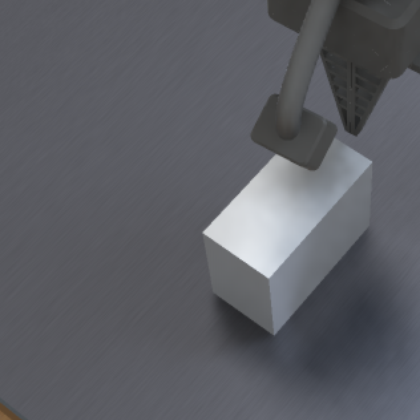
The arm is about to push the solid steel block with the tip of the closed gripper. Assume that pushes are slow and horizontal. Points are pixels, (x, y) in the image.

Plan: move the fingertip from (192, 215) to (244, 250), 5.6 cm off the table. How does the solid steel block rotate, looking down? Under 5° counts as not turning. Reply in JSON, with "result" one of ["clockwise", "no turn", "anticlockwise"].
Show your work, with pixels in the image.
In the image, it goes mostly right.
The center of mass is at (290, 229). Projected to the push's height, it's at (289, 215).
The push's line passes below the center of mass.
Pushing right, below the center of mass, turns it counterclockwise.
Answer: {"result": "anticlockwise"}
